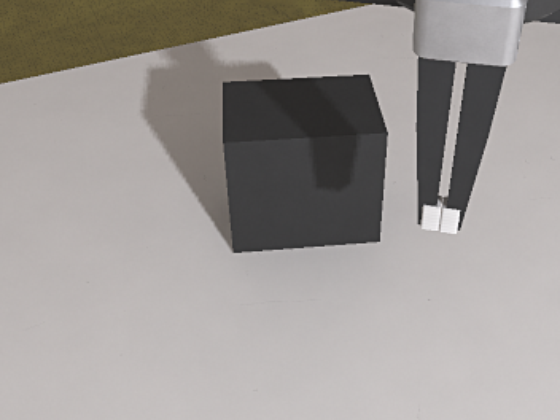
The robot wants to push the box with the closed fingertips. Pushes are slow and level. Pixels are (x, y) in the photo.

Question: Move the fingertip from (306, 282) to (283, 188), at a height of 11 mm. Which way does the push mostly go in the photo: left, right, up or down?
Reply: up

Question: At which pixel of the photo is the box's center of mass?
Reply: (302, 162)

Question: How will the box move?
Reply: It slides, and turns clockwise by about 25° (seen from above).
